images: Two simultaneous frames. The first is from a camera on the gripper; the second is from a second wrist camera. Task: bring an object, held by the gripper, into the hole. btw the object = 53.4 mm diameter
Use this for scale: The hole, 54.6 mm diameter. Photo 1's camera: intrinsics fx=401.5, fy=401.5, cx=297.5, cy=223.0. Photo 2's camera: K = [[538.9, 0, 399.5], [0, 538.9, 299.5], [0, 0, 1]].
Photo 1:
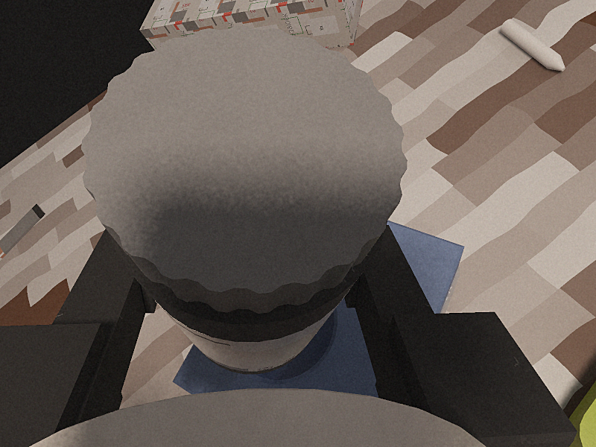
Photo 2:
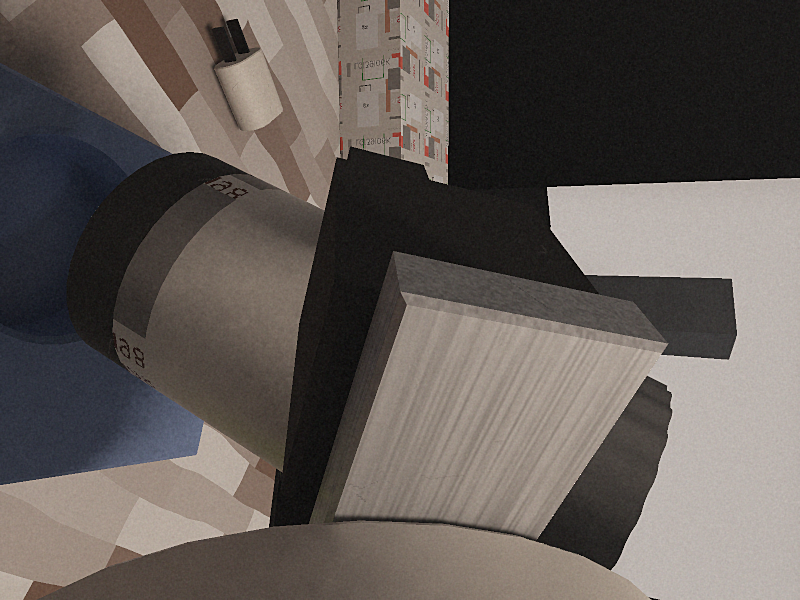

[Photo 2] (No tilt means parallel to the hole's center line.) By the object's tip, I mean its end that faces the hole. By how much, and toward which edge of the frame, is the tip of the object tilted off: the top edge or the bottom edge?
19° toward the top edge

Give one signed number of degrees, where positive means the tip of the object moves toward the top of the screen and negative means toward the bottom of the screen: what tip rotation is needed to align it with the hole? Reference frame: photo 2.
-19
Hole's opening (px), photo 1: (278, 320)

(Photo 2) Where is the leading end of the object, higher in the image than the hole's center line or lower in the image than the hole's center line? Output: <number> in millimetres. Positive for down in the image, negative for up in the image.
1.0

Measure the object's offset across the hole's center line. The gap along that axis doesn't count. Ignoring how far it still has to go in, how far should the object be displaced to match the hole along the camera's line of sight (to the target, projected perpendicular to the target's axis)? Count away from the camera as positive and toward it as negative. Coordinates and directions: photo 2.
+1.2 mm

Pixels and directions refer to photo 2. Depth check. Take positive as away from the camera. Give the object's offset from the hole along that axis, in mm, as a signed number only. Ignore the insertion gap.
-1.2
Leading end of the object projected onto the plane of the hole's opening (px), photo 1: (279, 323)
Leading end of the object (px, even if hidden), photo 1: (253, 305)
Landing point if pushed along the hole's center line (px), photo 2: (64, 241)
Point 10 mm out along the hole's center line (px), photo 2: (94, 241)
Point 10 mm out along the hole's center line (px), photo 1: (272, 315)
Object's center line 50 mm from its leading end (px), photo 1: (253, 265)
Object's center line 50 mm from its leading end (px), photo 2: (333, 350)
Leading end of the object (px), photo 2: (163, 254)

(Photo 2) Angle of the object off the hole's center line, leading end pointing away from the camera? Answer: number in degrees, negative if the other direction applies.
-7

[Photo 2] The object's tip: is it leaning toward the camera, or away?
toward
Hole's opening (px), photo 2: (69, 238)

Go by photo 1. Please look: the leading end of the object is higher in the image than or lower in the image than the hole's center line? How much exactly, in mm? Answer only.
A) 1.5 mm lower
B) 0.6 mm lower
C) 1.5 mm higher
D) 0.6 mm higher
A

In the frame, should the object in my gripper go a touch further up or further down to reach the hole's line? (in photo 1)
up
